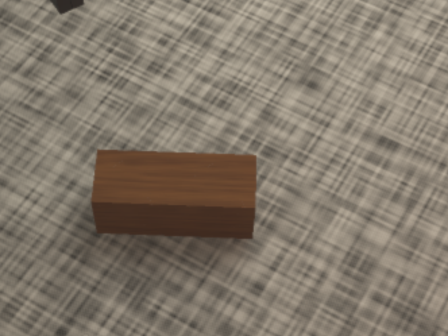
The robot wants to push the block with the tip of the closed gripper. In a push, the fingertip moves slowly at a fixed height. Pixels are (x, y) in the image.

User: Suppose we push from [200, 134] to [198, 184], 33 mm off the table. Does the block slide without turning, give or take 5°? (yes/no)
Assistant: no
